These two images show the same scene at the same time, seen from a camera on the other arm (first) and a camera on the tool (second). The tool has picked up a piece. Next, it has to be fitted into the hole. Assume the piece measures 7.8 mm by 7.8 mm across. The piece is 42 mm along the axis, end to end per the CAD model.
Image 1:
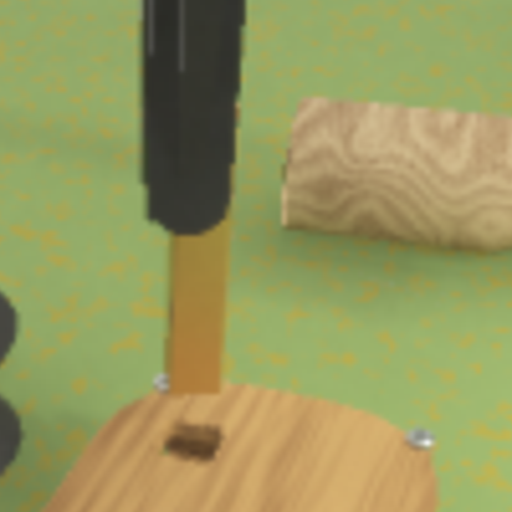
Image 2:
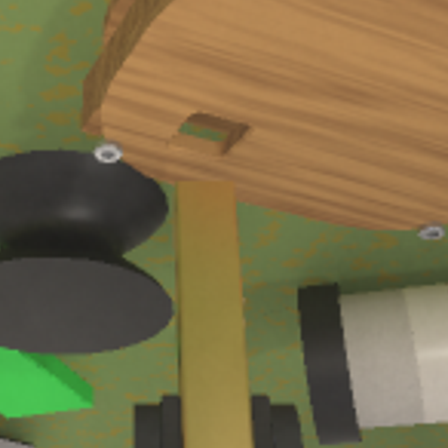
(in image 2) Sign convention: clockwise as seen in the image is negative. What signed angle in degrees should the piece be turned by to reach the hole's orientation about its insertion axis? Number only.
-24
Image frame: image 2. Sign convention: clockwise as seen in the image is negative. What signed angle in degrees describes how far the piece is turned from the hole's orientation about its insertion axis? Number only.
24
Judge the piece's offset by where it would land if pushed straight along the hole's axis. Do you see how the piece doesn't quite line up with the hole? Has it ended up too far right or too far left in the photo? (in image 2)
It's ended up too far left.
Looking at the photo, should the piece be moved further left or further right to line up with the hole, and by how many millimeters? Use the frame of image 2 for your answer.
Further right, 1 mm
